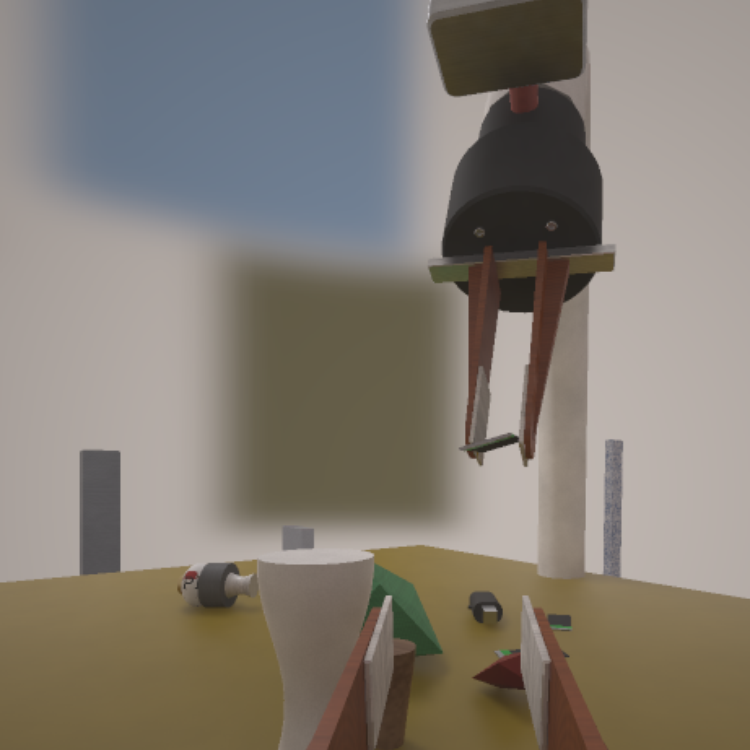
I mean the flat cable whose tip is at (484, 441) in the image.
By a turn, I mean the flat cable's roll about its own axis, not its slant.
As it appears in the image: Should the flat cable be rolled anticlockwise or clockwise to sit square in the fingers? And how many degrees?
16.9 deg clockwise
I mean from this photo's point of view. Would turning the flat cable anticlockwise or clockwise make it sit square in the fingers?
clockwise
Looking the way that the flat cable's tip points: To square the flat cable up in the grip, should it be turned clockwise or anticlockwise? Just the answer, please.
anticlockwise
